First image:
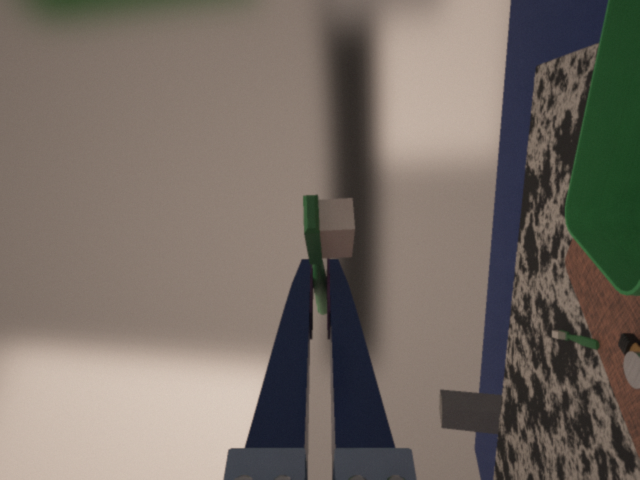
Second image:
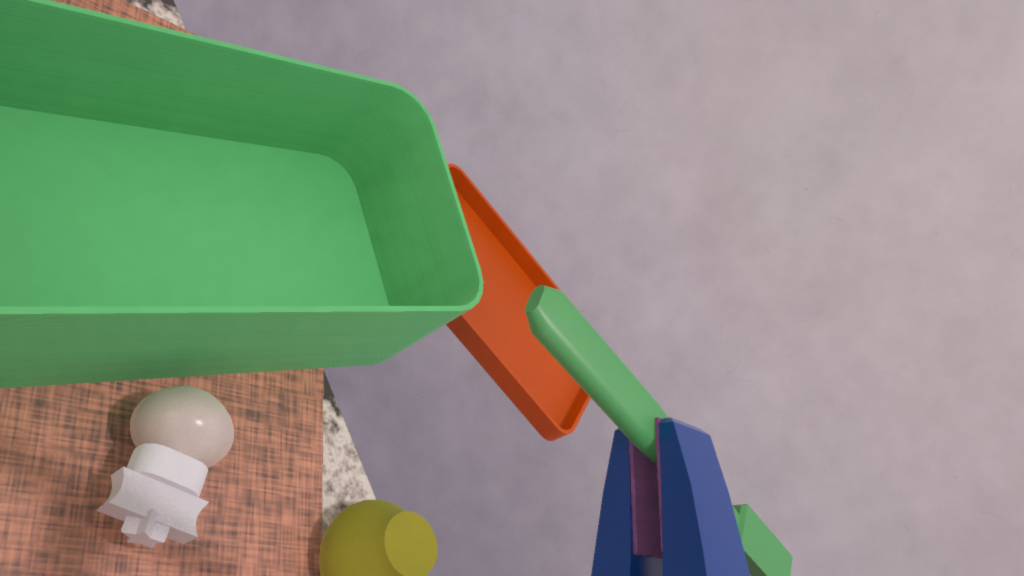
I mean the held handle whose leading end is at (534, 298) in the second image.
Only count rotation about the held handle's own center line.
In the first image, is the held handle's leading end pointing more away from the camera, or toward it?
Away
